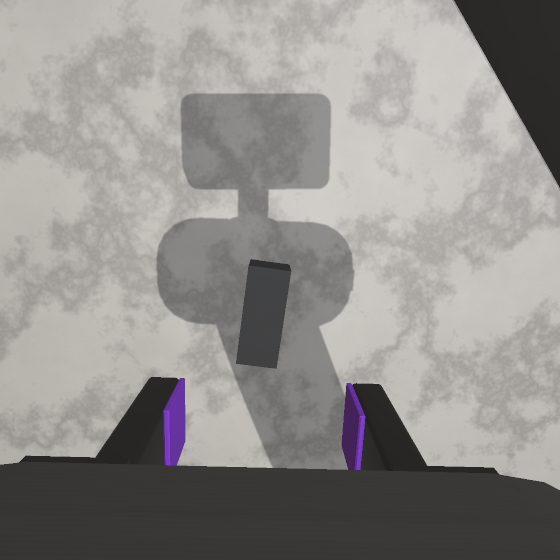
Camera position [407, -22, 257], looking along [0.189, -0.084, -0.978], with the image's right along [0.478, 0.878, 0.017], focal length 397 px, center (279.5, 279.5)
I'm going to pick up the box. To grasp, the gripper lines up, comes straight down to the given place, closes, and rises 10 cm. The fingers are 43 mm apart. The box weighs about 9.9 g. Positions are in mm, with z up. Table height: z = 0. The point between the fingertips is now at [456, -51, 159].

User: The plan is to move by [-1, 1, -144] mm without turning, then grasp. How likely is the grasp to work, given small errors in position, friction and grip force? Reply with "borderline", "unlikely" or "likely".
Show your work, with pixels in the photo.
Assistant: Open fingertips: [236, 287] and [304, 289]
Their height above the table: 15 mm
Way in: clear.
The fingers overlap it by 9 mm from their tips.
Width at the pads: 27 mm
Once gripped, the pads press on it head-on.
Weight: about 9.9 g
Center of mass: [263, 312], 17 mm horizontally from the middle of where it's gripped
The pads can hold that.
Answer: likely

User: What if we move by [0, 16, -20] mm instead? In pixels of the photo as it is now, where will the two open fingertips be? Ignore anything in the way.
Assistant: [242, 354] and [377, 358]

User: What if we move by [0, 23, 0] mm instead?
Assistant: [261, 370] and [421, 375]

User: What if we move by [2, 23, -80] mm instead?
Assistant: [267, 301] and [359, 304]

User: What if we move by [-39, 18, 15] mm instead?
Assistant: [146, 260] and [349, 268]

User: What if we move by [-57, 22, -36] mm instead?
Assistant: [175, 183] and [306, 189]

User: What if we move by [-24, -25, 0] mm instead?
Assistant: [56, 380] and [219, 385]

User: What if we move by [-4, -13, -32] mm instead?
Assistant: [166, 369] and [289, 373]
